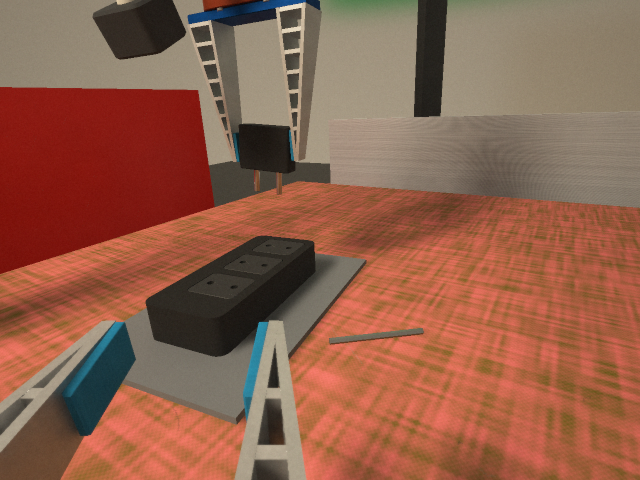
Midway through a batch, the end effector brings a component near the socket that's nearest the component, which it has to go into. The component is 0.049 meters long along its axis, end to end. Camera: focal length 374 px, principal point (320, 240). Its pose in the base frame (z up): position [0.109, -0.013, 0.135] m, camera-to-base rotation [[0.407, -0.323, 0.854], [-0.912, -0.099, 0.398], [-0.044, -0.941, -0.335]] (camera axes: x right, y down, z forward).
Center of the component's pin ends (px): (268, 192)
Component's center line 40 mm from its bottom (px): (267, 138)
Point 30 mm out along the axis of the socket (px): (275, 211)
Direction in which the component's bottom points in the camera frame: [-0.04, 0.93, 0.37]
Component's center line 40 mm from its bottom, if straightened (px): (263, 138)
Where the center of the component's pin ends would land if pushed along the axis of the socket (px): (273, 248)

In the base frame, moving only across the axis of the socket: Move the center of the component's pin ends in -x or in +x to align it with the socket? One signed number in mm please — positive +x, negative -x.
5

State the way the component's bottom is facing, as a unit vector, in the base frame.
[0.00, 0.09, -1.00]

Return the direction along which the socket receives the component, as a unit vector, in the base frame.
[0.00, 0.00, -1.00]

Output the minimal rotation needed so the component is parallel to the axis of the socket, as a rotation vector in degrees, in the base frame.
[-5, 0, 0]

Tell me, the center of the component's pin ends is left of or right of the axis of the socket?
Left

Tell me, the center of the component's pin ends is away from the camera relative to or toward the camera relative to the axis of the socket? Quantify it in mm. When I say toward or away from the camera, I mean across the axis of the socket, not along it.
Can't tell exactly from this view: somewhere between 12 mm toward and 1 mm toward. A closer look or another angle would help.

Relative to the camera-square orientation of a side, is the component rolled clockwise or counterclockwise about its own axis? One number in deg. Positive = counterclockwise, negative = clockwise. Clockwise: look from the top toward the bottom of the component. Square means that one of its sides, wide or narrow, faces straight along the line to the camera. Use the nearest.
-29

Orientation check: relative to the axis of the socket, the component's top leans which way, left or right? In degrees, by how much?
Right, 4°
